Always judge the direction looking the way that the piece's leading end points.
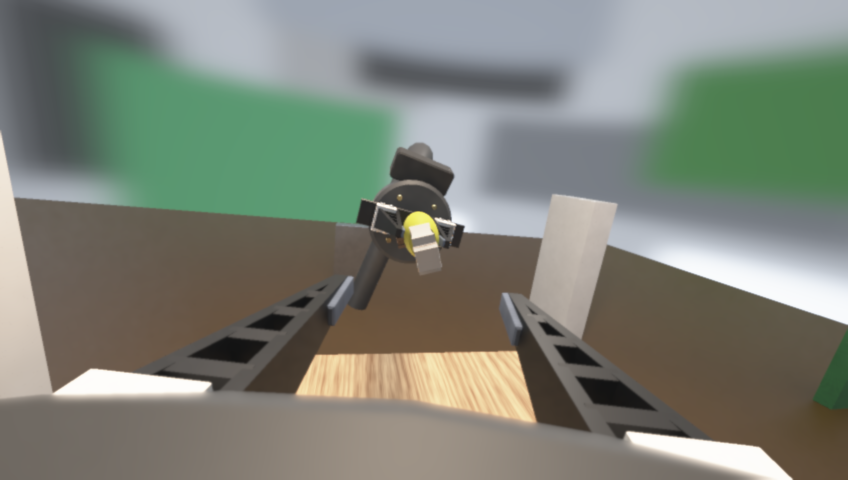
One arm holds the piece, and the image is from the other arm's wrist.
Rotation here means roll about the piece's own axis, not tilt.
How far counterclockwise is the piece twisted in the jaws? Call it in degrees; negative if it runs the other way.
-28
